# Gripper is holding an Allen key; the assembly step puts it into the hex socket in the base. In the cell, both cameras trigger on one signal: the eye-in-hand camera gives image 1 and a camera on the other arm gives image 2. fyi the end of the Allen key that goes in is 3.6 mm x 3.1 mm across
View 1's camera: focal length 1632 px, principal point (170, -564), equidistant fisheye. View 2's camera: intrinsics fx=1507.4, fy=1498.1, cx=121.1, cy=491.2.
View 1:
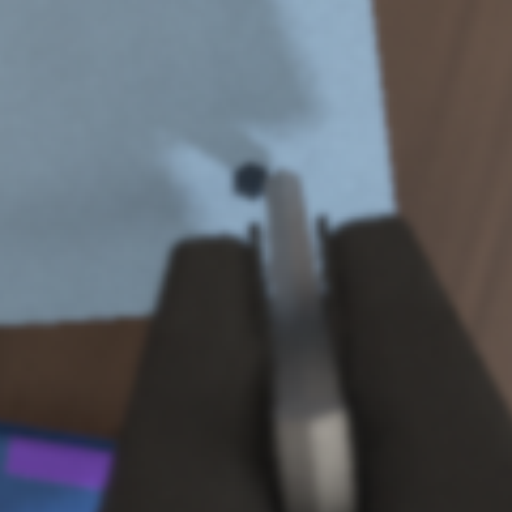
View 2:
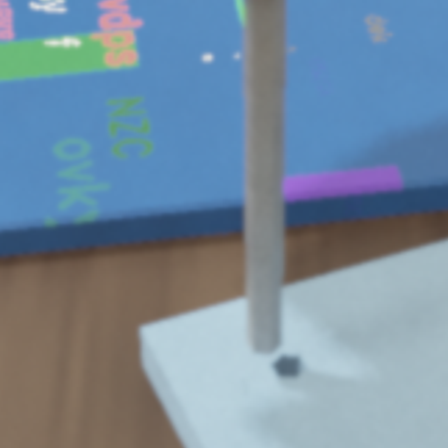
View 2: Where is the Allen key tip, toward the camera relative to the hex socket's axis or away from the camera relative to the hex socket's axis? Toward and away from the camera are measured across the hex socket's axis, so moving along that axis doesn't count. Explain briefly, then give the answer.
Tip at (264, 345), hex socket at (288, 366)
Gap along the axis ≈ 3.9 mm
Pushed straight in, it lands at (263, 372)
Its miss has a component of 7.0 px toward the camera
Scale that way ≈ 6.88 px/mm
Offset = 7.0 / 6.88 = 1.0 mm
So: toward
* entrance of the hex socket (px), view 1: (251, 181)
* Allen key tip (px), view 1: (283, 186)
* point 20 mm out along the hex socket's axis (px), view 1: (251, 227)
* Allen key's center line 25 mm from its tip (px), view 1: (291, 254)
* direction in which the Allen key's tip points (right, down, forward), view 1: [0.05, 0.26, 0.96]
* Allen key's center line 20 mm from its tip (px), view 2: (264, 183)
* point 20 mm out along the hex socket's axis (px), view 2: (293, 212)
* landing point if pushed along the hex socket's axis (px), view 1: (282, 178)
